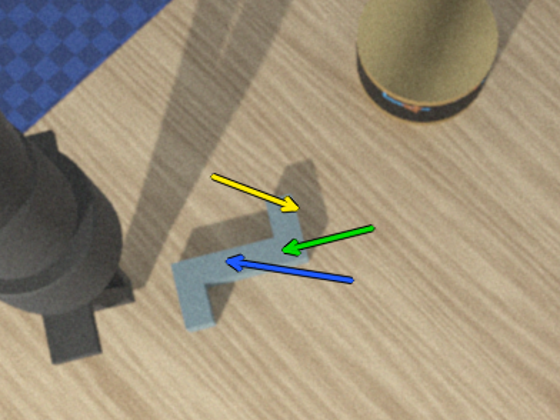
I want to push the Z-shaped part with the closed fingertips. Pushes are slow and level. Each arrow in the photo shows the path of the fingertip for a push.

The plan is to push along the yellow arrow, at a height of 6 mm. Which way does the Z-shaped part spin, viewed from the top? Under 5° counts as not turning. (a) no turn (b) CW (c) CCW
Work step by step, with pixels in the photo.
The push goes from (213, 176) to (295, 208).
In the photo, it goes mostly right.
The center of mass is at (240, 263).
The push's line passes above the center of mass.
Pushing right, above the center of mass, turns it clockwise.
Answer: b
